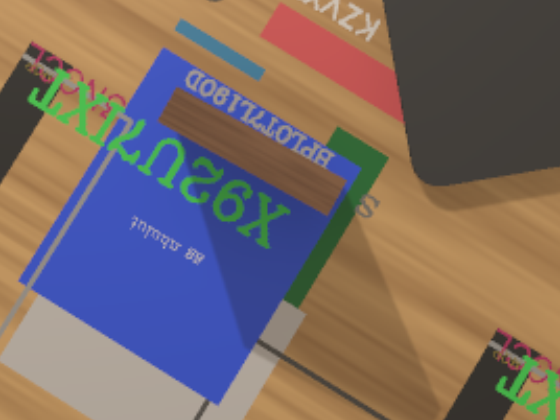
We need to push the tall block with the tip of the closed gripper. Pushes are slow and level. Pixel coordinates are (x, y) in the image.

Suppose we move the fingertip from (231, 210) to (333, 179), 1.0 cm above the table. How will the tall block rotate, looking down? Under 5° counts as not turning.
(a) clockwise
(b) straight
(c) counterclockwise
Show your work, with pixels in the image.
In the image, it goes mostly right.
The center of mass is at (255, 154).
The push's line passes below the center of mass.
Pushing right, below the center of mass, turns it counterclockwise.
Answer: c
